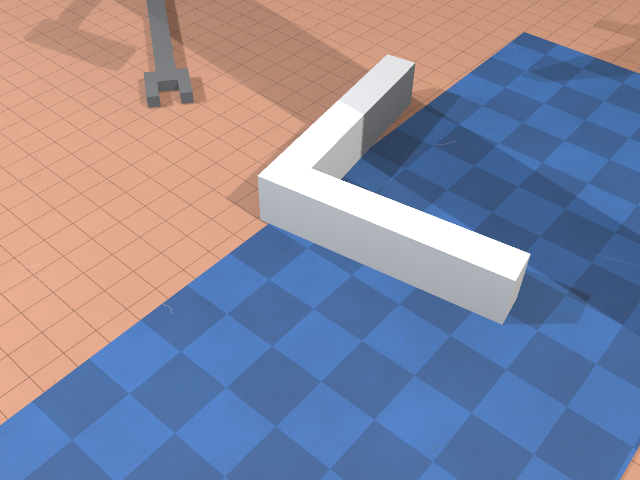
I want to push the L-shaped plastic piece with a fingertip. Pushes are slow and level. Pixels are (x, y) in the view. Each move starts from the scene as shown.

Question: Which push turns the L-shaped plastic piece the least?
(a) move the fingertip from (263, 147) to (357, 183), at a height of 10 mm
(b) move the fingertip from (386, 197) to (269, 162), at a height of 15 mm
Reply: (a)
